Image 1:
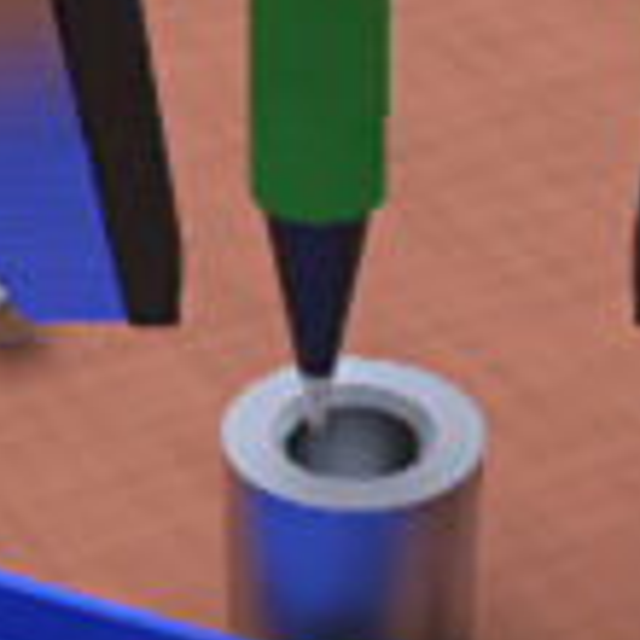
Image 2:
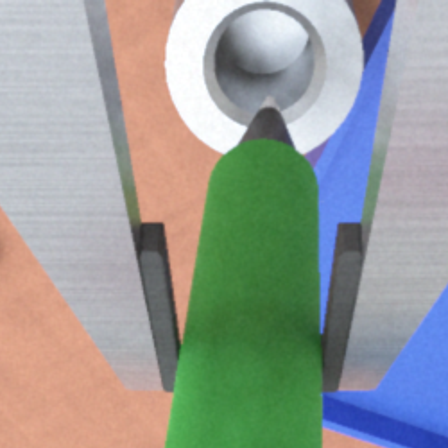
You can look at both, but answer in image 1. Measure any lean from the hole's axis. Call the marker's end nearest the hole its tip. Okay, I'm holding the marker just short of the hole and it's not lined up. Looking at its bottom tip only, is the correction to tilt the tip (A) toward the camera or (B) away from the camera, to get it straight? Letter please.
B
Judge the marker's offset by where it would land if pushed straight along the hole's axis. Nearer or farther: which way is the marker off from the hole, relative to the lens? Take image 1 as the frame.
Nearer
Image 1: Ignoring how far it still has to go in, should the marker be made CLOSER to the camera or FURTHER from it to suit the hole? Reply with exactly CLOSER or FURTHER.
FURTHER
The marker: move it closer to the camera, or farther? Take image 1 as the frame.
Farther
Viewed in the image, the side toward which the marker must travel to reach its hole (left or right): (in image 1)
Right
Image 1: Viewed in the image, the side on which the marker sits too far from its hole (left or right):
Left
